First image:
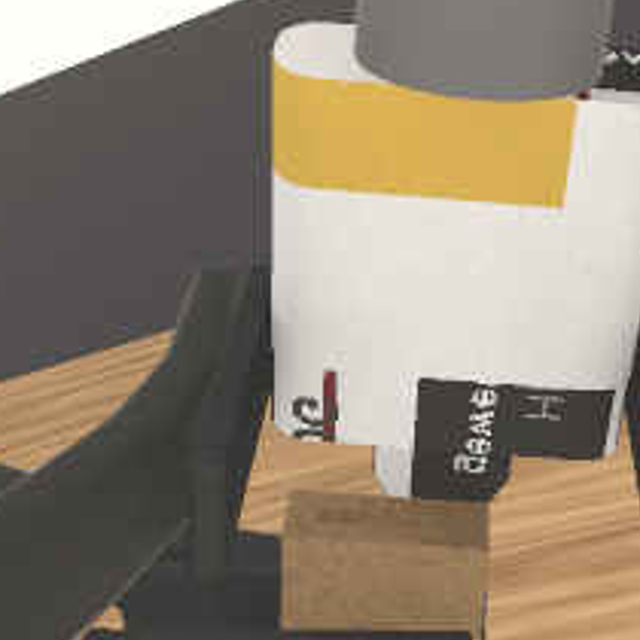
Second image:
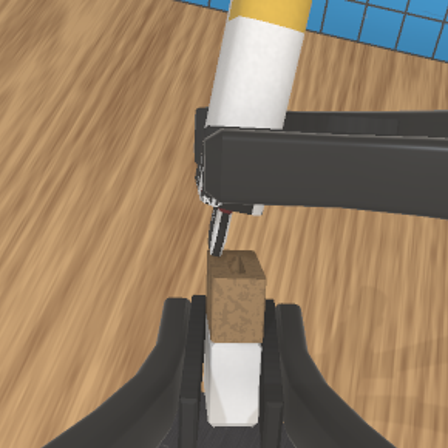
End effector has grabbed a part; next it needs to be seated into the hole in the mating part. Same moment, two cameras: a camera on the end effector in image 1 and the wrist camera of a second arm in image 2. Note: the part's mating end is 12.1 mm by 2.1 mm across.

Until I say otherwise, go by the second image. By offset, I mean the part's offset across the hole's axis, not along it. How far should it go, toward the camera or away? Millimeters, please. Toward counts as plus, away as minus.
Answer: +4 mm
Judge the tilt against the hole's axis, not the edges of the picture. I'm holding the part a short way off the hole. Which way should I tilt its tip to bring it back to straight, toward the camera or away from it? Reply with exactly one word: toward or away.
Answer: away
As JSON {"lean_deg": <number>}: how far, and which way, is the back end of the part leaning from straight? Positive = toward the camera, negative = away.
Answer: {"lean_deg": -2}
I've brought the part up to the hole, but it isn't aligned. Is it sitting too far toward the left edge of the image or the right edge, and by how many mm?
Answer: The left edge, 3 mm
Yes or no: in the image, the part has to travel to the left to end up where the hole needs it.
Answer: No
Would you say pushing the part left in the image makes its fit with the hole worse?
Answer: Yes
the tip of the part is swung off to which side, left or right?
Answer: left
